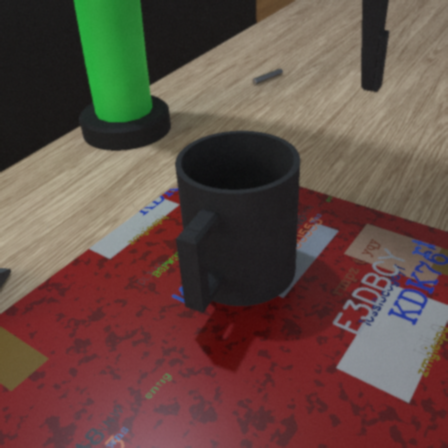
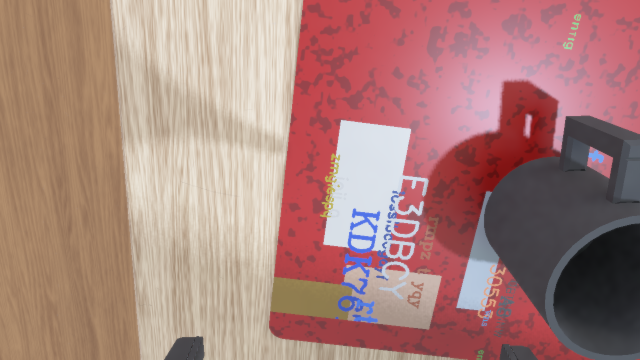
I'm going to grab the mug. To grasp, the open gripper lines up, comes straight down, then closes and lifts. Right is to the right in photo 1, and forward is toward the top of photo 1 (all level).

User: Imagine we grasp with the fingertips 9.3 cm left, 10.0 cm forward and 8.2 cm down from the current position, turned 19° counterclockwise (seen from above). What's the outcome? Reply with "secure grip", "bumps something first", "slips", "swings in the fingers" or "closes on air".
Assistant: slips
